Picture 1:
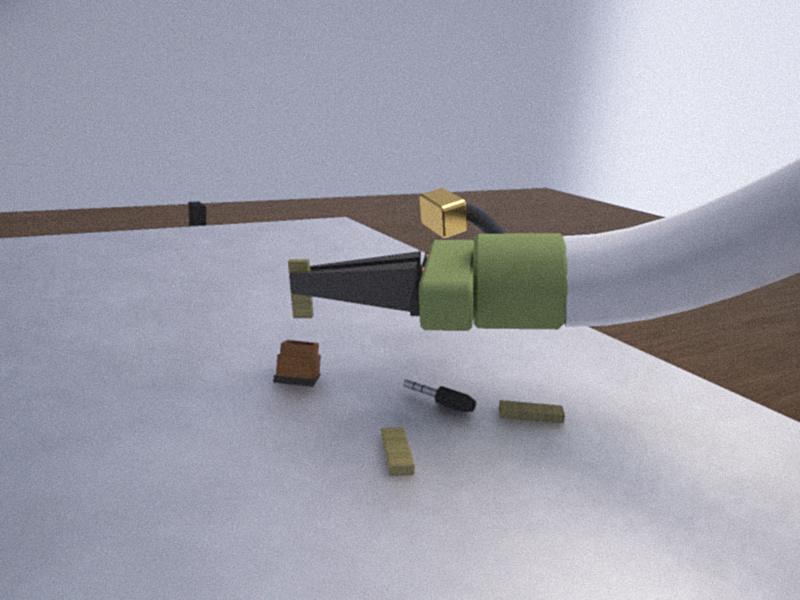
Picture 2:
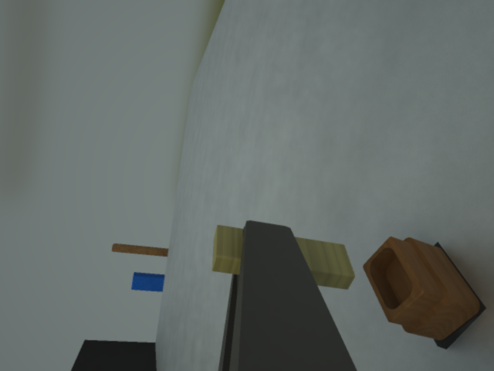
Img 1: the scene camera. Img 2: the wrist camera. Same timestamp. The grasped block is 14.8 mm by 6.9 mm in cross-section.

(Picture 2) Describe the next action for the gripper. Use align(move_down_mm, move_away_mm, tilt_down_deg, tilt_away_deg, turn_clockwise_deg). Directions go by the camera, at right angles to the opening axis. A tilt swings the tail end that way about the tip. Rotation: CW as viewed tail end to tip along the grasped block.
align(-0.7, 0.9, -8, -13, 0)
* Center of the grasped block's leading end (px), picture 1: x=303, y=316
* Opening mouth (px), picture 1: x=300, y=342
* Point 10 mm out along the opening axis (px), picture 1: x=301, y=329
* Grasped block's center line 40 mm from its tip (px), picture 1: x=299, y=265
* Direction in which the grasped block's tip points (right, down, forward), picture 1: [0.03, 0.94, 0.33]
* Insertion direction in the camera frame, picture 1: [-0.08, 0.99, 0.11]
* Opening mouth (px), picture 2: x=389, y=277
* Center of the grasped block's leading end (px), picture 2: x=345, y=266
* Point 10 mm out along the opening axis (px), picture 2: x=367, y=270
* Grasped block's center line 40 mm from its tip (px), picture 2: x=227, y=249
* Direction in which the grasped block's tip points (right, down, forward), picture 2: [0.97, 0.17, 0.16]
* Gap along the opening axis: 20 mm
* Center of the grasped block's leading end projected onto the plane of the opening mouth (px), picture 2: x=390, y=279
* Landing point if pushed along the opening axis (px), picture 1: x=301, y=343
